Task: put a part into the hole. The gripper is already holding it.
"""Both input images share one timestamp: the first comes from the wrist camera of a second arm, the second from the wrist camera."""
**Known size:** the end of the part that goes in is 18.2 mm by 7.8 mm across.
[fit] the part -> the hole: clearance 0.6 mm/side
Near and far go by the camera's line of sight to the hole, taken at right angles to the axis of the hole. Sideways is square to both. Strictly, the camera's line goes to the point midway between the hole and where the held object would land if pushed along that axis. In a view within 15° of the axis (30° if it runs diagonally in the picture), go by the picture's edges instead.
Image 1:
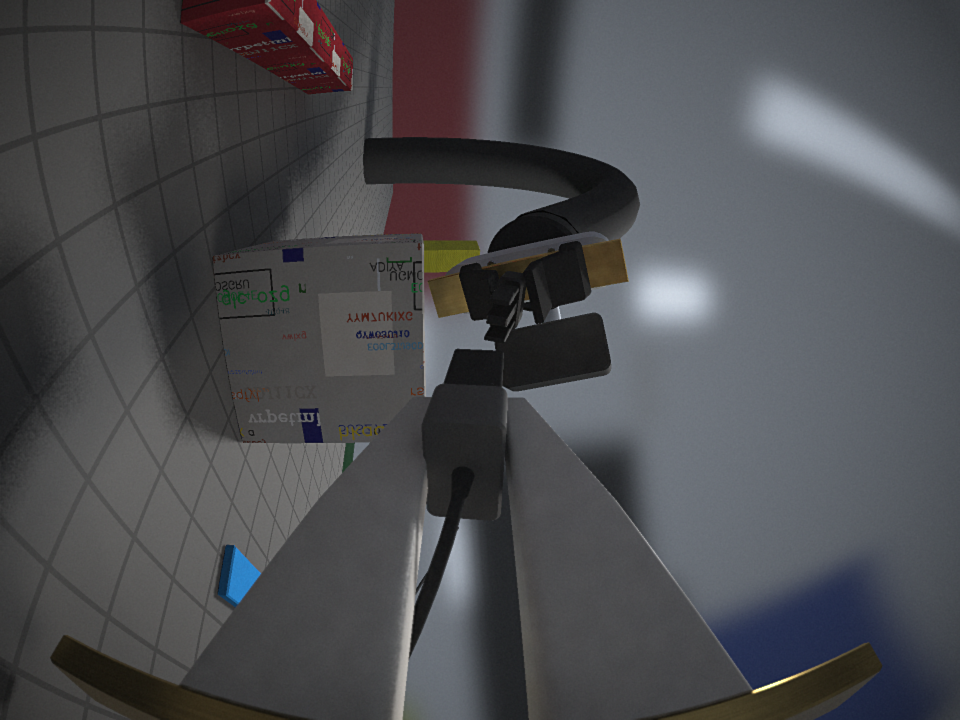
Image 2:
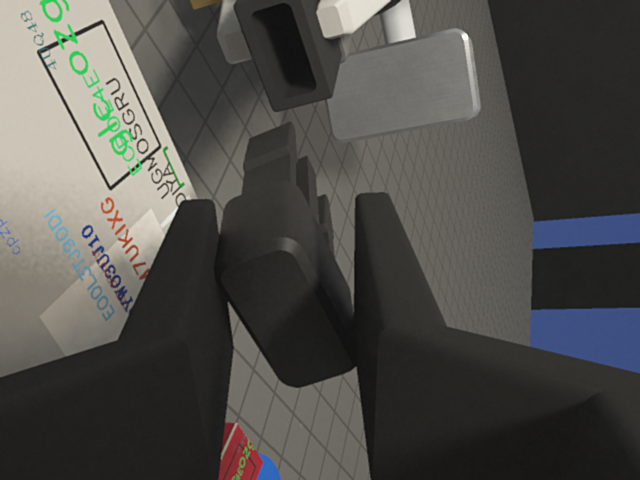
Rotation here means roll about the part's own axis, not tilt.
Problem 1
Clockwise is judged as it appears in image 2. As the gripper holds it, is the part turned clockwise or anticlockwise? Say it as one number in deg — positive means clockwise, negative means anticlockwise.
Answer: -21
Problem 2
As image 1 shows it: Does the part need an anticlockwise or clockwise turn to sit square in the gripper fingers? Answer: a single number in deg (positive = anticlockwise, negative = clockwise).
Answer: +21
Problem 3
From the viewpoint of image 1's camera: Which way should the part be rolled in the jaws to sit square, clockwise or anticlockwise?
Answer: Anticlockwise
